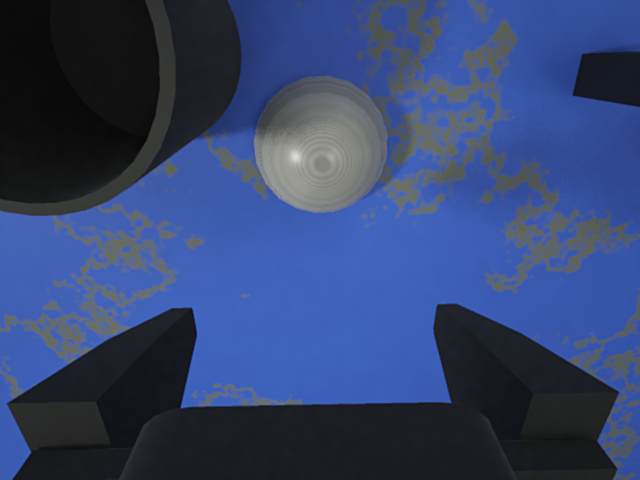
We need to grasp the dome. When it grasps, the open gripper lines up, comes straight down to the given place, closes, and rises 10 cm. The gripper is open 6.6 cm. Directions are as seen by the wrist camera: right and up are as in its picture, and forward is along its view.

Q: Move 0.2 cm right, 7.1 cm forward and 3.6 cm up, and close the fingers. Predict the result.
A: It slips out as the fingers close.

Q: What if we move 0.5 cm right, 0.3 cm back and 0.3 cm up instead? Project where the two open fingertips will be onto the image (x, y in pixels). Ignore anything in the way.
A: (210, 312) and (455, 308)

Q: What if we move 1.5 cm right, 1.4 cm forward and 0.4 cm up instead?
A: (256, 299) and (467, 296)

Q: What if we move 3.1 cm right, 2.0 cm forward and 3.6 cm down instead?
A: (311, 419) and (511, 415)

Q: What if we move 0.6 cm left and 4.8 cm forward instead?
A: (218, 295) and (384, 292)

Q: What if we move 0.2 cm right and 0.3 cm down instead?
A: (201, 330) and (441, 326)

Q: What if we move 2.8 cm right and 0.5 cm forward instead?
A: (297, 317) and (525, 313)

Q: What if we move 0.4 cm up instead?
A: (195, 306) and (435, 302)
